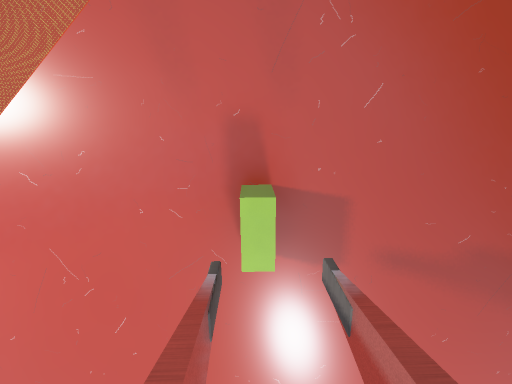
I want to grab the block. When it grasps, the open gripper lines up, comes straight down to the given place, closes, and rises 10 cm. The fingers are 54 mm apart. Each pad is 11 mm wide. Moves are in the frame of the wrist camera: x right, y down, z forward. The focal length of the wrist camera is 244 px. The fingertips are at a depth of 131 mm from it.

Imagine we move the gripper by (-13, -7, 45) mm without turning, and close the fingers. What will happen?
It's held firmly, and lifts cleanly.

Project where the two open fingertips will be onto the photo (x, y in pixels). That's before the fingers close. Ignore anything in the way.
(212, 241) and (287, 239)

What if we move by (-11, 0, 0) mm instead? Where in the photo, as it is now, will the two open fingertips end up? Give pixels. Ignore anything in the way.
(200, 272) and (301, 269)

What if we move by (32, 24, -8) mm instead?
(283, 325) and (390, 321)

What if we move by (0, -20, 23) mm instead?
(226, 229) and (312, 226)

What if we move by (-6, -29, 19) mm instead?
(216, 215) and (303, 213)
